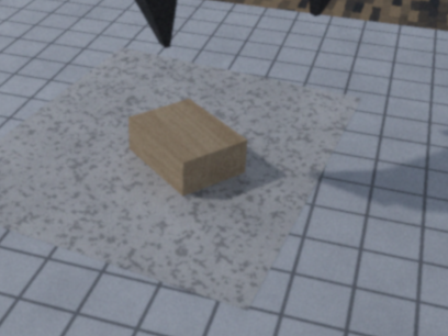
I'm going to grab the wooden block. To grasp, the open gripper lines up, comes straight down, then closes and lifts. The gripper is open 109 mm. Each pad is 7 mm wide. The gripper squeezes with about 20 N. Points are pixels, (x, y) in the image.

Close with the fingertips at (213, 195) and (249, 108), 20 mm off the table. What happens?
It slips out as the fingers close.
